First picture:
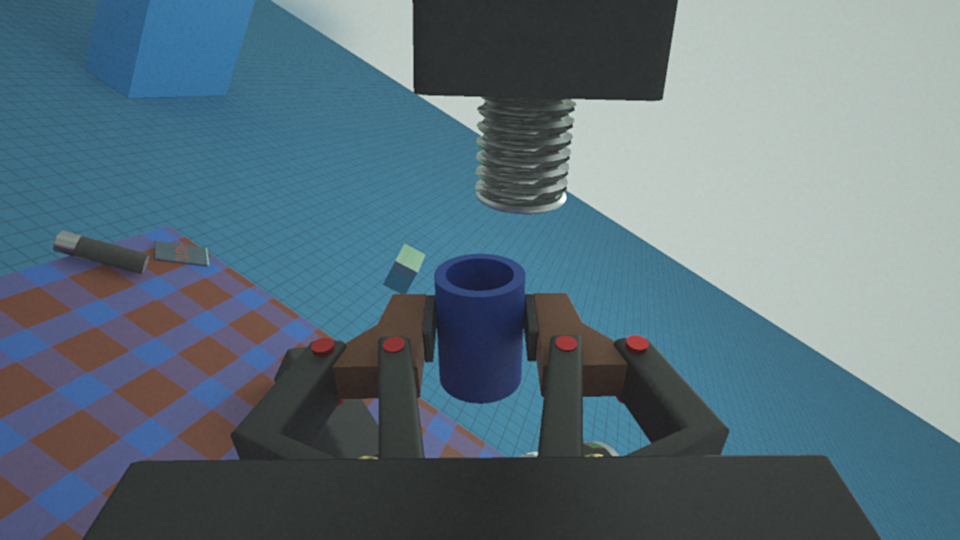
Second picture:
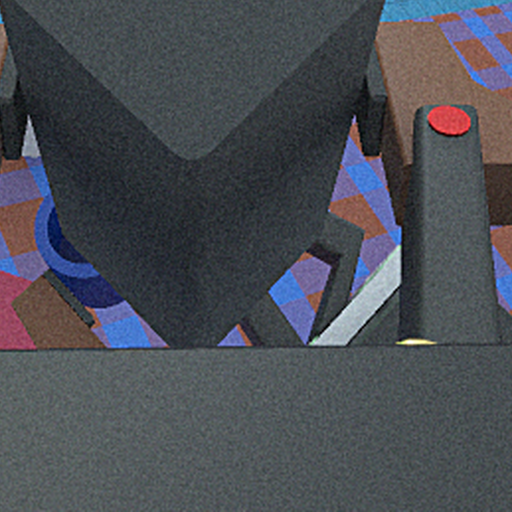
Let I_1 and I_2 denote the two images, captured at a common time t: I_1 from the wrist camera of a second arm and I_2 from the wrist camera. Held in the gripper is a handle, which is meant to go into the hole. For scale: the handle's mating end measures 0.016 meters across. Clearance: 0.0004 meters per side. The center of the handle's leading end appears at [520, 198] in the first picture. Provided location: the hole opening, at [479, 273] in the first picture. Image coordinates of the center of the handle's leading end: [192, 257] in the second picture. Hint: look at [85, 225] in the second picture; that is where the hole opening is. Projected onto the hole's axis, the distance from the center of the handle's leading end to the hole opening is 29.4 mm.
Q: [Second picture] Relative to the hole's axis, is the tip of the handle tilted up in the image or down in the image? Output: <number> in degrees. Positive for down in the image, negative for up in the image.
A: 1

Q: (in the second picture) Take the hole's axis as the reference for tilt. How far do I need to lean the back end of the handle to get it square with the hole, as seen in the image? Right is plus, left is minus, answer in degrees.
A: -2°

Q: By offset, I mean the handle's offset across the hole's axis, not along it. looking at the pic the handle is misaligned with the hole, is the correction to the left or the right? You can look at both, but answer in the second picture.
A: to the left

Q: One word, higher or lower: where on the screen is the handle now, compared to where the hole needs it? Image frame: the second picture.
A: lower
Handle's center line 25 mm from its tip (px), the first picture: [530, 41]
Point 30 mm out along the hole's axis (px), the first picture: [479, 152]
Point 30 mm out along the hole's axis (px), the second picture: [67, 181]
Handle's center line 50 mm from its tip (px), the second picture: [192, 164]
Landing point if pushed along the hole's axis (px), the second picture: [197, 293]
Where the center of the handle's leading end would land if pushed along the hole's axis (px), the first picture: [516, 338]
